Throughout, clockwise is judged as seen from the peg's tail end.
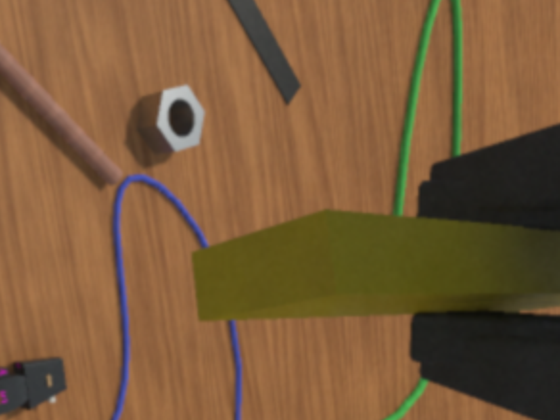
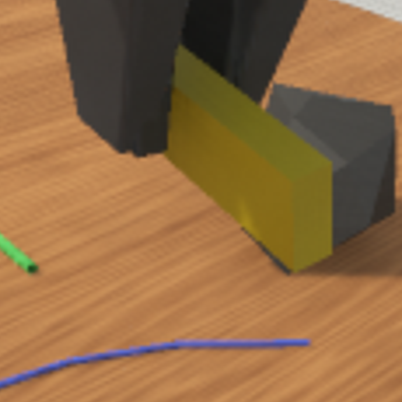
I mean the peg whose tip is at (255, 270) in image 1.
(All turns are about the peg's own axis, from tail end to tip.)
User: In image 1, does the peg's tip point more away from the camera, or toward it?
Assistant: toward

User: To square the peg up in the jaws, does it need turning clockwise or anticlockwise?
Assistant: anticlockwise
